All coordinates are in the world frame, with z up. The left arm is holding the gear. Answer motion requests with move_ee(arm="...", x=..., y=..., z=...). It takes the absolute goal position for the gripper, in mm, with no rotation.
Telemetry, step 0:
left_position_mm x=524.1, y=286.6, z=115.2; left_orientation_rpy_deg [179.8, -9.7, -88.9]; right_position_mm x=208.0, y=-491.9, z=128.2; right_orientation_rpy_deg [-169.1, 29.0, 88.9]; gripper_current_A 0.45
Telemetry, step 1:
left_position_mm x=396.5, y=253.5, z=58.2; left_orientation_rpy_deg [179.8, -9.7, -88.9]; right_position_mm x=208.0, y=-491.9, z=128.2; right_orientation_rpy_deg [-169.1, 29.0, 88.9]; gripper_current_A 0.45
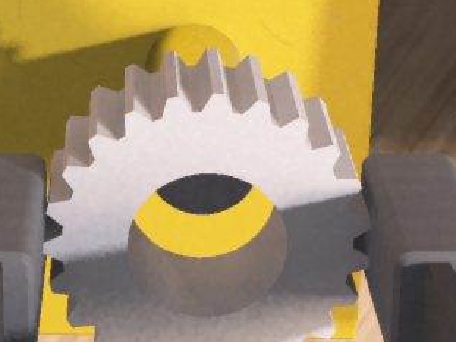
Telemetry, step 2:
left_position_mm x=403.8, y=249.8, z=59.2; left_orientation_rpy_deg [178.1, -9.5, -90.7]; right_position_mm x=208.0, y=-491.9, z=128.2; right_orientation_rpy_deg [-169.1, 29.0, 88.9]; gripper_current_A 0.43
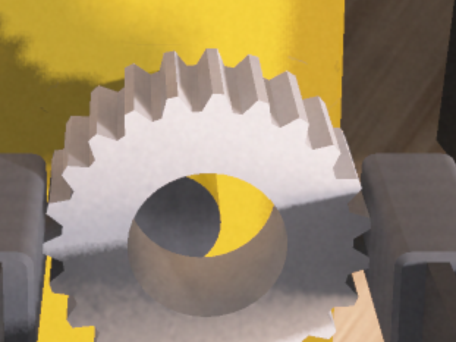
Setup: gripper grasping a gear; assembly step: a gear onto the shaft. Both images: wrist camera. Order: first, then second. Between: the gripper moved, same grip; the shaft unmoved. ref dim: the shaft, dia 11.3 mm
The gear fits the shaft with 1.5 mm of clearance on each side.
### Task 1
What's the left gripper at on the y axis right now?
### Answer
249.8 mm
